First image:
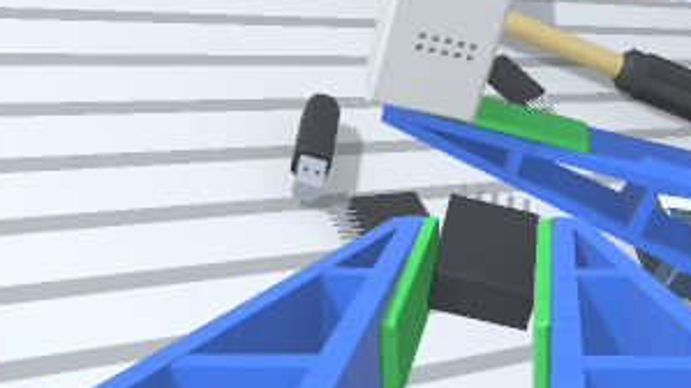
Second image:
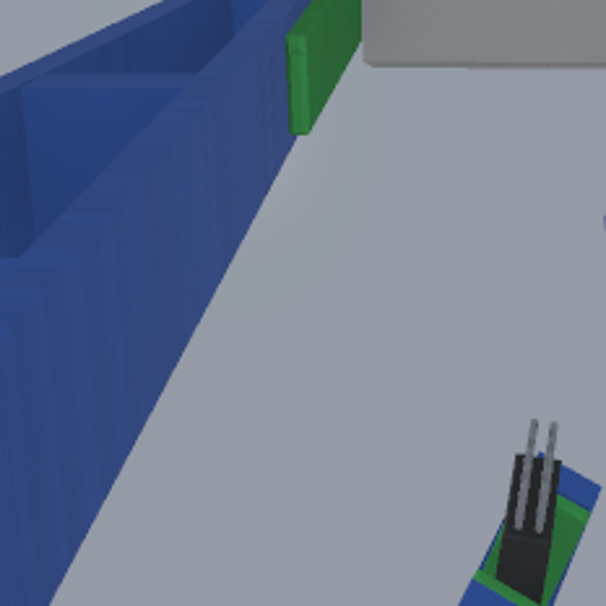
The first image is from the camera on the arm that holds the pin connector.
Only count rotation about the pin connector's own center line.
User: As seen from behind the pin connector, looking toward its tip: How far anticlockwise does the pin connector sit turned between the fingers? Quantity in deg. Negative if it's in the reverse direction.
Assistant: -14.8

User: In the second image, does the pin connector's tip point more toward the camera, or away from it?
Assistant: toward

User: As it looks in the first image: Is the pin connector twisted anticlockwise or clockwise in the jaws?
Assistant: clockwise
